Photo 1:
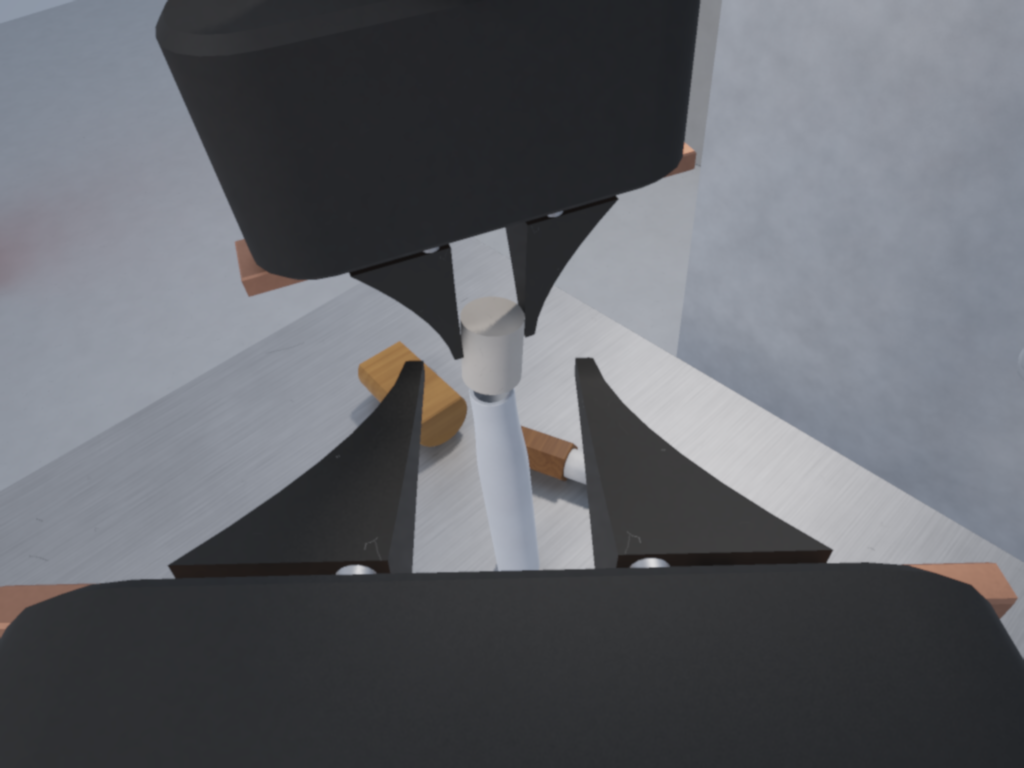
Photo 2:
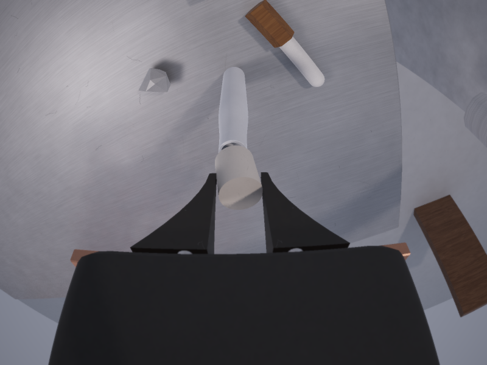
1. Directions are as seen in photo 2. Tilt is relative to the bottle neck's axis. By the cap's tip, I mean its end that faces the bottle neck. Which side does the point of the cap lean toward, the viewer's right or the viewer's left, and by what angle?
The viewer's left, 7°
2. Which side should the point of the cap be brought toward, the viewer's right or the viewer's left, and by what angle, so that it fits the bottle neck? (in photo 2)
The viewer's right, 7°
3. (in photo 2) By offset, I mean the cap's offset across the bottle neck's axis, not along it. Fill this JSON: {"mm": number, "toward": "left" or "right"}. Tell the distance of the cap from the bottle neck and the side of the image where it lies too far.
{"mm": 0.7, "toward": "right"}
